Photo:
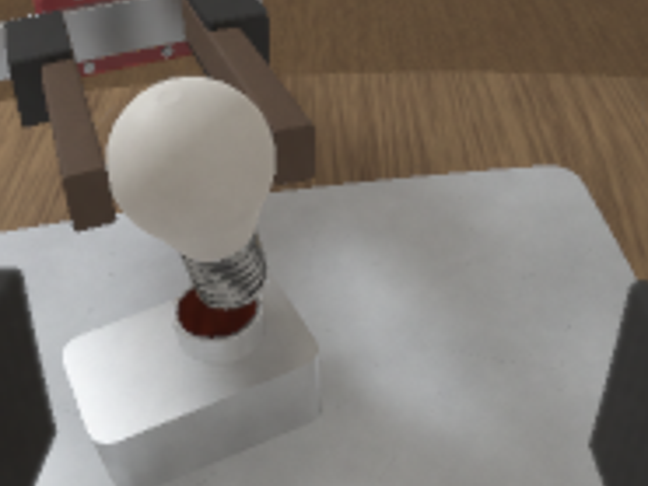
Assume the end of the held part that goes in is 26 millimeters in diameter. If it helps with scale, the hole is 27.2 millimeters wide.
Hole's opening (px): (216, 307)
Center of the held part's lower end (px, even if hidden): (232, 281)
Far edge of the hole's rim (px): (211, 279)
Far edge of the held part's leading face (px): (227, 256)
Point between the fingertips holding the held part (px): (194, 177)
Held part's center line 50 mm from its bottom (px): (195, 175)
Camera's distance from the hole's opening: 26.7 cm
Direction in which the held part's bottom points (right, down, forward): [0.14, 0.54, 0.83]
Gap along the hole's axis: 2.6 mm
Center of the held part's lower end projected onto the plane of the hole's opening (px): (233, 286)
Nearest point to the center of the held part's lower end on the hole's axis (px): (215, 302)

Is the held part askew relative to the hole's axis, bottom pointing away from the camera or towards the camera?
Away

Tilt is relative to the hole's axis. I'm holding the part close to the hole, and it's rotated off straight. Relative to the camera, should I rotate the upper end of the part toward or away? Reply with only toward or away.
away

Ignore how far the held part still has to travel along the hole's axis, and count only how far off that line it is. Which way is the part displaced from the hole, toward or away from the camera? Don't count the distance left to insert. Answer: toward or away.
away
